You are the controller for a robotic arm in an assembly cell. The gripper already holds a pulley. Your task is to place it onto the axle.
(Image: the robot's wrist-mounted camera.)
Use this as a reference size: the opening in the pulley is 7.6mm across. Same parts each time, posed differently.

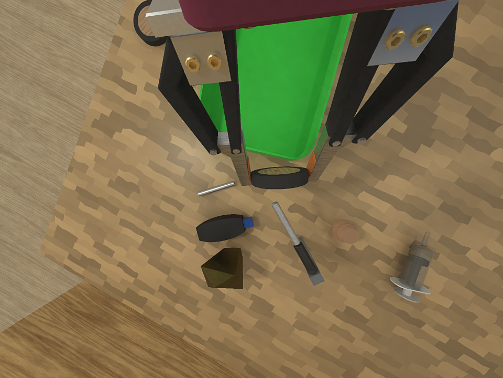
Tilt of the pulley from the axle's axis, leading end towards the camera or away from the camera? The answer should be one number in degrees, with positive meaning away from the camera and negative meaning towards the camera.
9
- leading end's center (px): (279, 182)
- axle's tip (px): (273, 202)
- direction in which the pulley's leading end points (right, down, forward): [0.08, 0.96, 0.26]

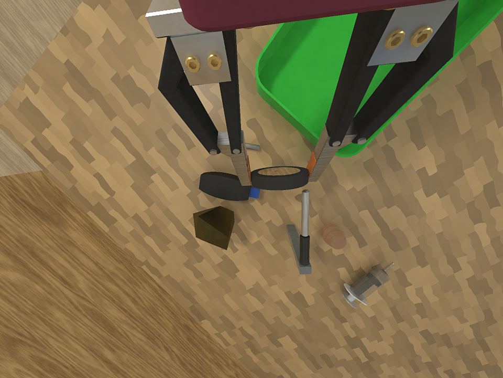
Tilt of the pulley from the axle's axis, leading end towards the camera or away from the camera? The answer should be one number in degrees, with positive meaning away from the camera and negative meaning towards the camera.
0
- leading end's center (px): (279, 182)
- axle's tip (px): (305, 190)
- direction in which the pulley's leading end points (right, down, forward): [0.08, 0.95, 0.29]

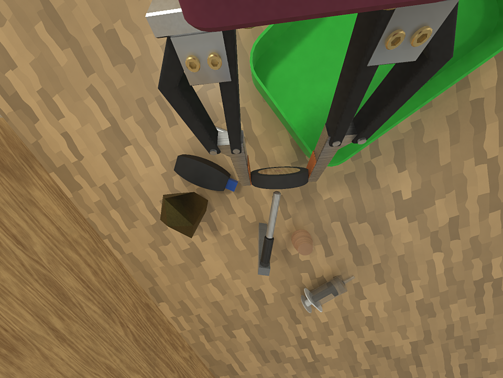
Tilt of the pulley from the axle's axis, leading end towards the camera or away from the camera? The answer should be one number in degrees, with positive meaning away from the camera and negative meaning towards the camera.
-2
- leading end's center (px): (279, 182)
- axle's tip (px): (277, 191)
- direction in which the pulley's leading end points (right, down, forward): [0.08, 0.96, 0.26]

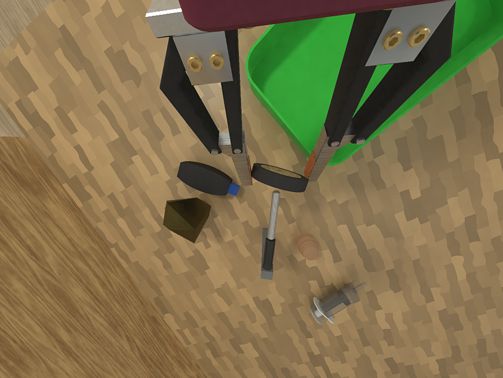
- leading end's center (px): (277, 182)
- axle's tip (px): (276, 190)
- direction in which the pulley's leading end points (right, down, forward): [-0.25, 0.93, 0.28]

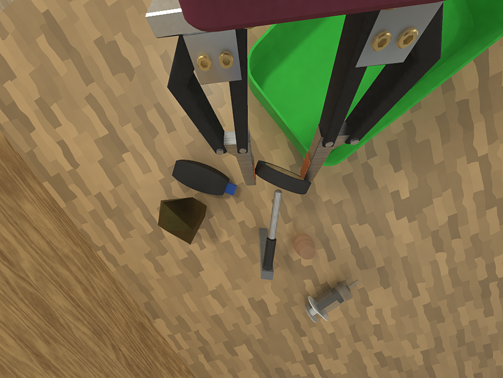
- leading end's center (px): (279, 182)
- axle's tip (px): (278, 190)
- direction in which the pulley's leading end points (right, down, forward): [-0.36, 0.89, 0.27]

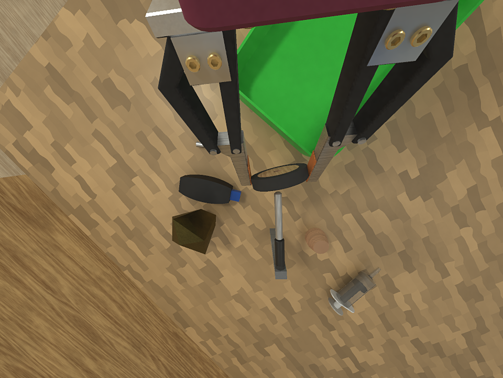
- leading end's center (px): (280, 182)
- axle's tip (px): (277, 192)
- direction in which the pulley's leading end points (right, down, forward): [0.25, 0.94, 0.24]

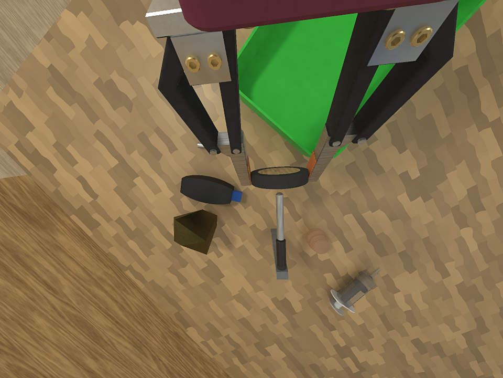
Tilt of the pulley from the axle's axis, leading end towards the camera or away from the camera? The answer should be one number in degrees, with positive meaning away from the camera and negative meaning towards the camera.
0
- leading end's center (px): (279, 182)
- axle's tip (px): (279, 192)
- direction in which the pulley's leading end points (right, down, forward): [0.08, 0.96, 0.26]

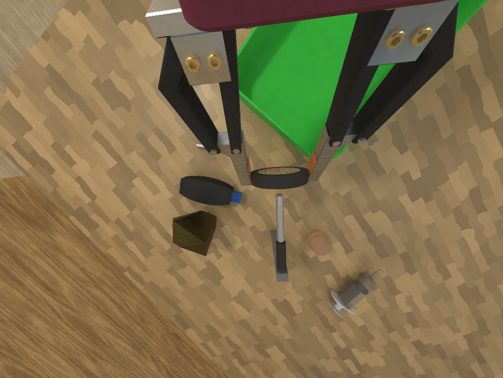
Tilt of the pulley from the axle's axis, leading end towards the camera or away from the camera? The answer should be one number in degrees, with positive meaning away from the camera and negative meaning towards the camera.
0
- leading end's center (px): (279, 182)
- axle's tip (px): (279, 194)
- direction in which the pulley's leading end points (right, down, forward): [0.08, 0.96, 0.26]
